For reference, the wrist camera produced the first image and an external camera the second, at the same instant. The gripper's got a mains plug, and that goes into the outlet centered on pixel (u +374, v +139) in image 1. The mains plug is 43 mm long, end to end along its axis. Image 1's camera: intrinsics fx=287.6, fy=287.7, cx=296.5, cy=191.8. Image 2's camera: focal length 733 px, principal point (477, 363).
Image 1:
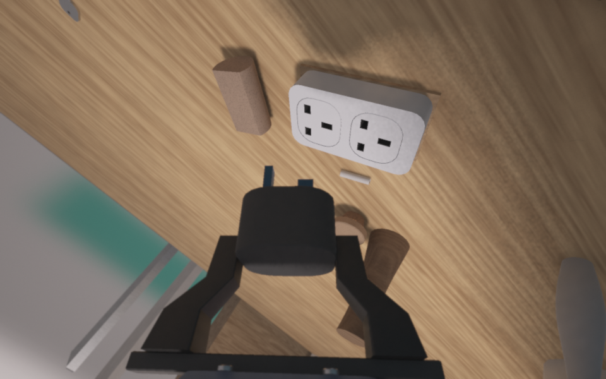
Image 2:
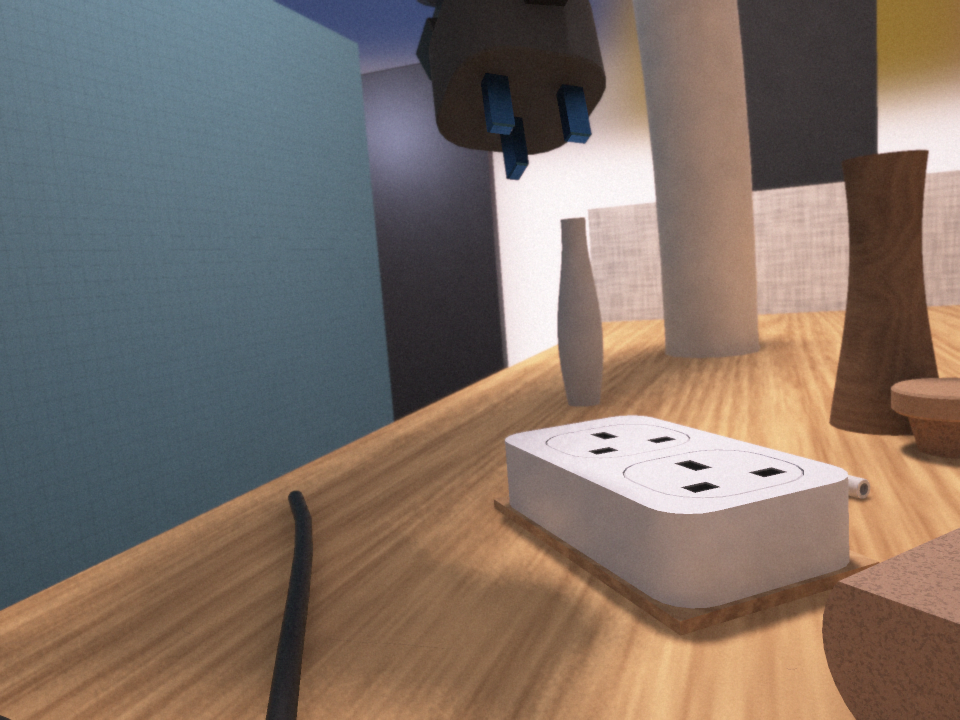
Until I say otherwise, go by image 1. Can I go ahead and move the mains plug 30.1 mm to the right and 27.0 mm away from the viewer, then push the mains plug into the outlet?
No. Swing the mains plug's rear end 27 degrees to the left, pivoting on its leading end. Then make that move, and push it straight in.
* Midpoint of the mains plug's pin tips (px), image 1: (291, 180)
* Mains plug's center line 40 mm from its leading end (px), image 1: (287, 256)
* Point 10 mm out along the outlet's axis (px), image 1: (369, 148)
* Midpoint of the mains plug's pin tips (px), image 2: (527, 156)
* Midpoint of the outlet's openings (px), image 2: (616, 439)
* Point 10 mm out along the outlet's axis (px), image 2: (614, 410)
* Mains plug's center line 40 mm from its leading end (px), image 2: (510, 42)
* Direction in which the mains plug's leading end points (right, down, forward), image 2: [0.10, 0.93, -0.34]
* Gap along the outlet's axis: 88.9 mm
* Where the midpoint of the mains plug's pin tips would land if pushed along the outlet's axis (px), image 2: (548, 471)
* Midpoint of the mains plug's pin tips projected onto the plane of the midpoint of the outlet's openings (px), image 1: (354, 91)

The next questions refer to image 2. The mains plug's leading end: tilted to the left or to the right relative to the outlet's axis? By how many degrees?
Right, 5 degrees

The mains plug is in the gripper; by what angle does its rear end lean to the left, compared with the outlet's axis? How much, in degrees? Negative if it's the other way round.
5
